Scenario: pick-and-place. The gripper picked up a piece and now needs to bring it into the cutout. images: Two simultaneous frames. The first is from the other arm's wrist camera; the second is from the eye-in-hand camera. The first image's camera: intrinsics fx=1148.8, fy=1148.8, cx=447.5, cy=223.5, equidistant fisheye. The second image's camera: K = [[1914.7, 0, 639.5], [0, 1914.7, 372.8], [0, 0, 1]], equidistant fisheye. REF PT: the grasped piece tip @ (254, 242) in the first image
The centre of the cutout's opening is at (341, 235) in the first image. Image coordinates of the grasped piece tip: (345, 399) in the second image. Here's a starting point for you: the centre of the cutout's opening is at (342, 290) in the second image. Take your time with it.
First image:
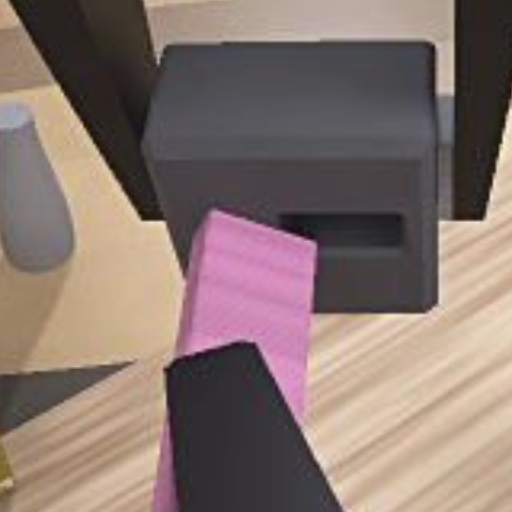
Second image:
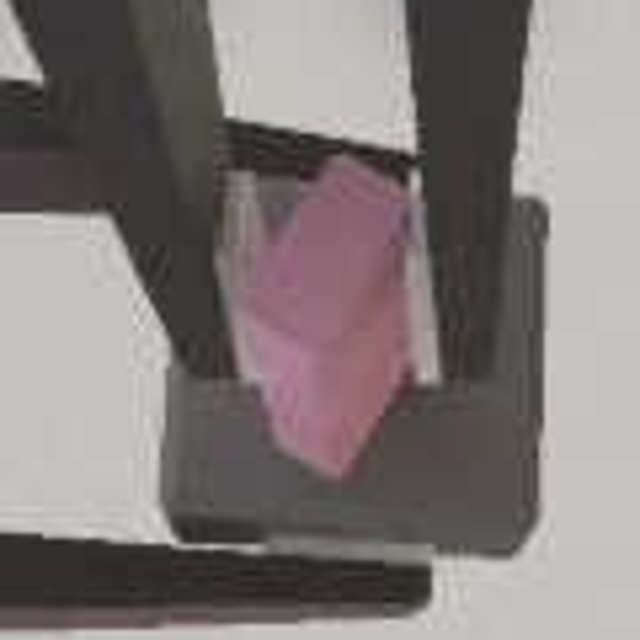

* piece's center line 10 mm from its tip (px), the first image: (246, 305)
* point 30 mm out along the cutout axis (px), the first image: (328, 447)
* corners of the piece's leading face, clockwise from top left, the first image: (209, 208), (319, 243), (297, 274), (191, 240)
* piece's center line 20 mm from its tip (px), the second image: (338, 343)
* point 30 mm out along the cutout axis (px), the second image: (347, 185)
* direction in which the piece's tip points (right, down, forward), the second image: [-0.11, 0.26, 0.96]
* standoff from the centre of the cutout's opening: 0.4 mm
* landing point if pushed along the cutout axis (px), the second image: (345, 400)
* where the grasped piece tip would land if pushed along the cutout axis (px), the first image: (255, 239)

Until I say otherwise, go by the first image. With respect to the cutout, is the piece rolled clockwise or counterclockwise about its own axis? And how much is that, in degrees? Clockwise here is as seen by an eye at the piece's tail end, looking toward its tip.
28° clockwise

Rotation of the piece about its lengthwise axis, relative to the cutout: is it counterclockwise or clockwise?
clockwise

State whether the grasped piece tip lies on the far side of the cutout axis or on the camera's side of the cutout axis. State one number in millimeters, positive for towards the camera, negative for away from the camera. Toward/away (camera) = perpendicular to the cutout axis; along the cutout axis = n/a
-2.8

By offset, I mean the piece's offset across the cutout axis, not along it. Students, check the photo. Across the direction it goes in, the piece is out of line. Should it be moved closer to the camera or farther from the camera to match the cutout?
Closer

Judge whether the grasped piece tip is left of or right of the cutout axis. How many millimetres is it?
11.0 mm left

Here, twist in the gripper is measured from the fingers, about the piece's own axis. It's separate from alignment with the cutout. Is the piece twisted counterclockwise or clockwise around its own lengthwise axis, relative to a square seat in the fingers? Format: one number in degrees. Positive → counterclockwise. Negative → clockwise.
-29
